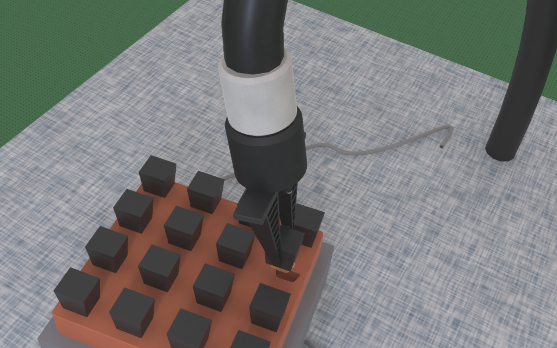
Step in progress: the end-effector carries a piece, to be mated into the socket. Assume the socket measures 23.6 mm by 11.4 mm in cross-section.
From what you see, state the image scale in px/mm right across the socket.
1.1
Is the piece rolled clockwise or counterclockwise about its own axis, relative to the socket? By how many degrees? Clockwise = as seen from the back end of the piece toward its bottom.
0 deg
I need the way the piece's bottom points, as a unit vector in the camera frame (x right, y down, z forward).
[-0.08, 0.68, 0.73]
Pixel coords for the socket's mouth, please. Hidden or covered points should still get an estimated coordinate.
(286, 274)
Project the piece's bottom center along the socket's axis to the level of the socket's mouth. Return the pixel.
(279, 272)
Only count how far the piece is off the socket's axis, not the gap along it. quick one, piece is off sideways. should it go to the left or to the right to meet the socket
to the right
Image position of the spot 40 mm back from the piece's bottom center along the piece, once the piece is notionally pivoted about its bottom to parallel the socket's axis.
(284, 239)
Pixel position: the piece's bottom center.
(280, 266)
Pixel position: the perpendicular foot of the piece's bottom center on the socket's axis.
(287, 268)
